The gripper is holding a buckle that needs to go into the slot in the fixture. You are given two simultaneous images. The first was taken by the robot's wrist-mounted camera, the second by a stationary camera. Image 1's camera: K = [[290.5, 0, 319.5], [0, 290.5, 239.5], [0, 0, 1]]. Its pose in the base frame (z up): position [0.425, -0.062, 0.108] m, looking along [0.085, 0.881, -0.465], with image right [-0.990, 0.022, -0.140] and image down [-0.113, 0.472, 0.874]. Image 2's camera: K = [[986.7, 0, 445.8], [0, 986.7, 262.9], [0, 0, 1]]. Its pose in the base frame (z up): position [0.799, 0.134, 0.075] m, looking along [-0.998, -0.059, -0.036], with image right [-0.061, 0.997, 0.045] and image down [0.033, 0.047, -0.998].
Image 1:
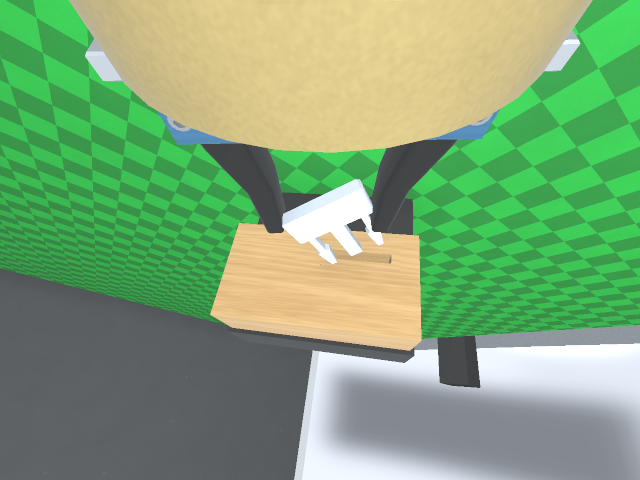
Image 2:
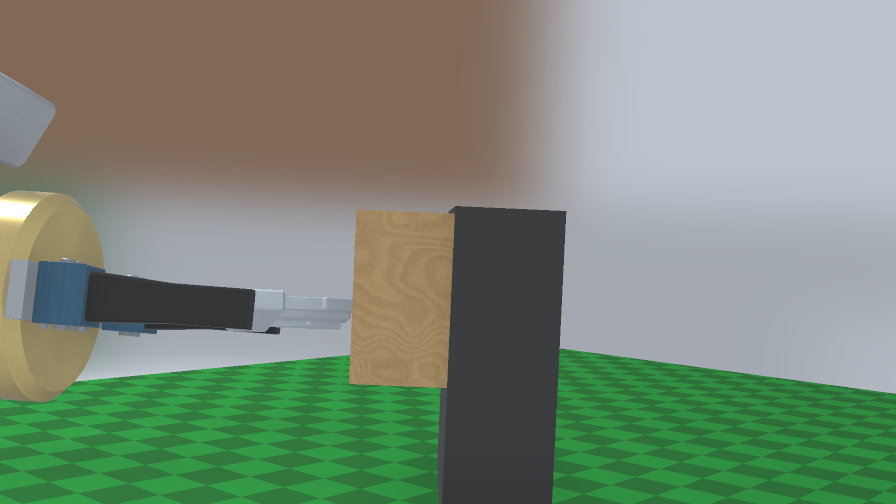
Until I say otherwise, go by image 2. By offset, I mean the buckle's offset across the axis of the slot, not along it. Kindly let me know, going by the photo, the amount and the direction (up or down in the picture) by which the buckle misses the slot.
Down, 1 mm
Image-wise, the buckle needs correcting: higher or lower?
Higher
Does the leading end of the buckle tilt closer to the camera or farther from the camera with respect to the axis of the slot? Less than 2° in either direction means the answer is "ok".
Farther
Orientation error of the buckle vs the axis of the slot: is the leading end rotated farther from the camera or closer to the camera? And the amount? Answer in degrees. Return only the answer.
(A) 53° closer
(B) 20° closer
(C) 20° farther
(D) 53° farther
C
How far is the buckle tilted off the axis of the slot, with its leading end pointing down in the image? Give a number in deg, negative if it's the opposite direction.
0
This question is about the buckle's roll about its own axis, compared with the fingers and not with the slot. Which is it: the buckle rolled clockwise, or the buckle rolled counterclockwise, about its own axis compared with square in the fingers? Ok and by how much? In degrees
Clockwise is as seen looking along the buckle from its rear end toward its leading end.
Counterclockwise, 12°
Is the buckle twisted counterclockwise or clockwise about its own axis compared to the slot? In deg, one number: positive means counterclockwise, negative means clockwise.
20
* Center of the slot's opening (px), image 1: (359, 256)
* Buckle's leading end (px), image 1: (356, 250)
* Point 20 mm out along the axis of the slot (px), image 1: (360, 238)
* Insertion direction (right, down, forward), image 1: [0.10, 0.48, 0.87]
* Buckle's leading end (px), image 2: (348, 314)
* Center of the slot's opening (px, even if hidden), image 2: (361, 312)
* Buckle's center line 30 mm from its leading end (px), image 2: (271, 311)
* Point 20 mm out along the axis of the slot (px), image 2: (310, 310)
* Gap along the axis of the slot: 5 mm
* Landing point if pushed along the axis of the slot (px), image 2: (361, 315)
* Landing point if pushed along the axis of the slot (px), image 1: (356, 254)
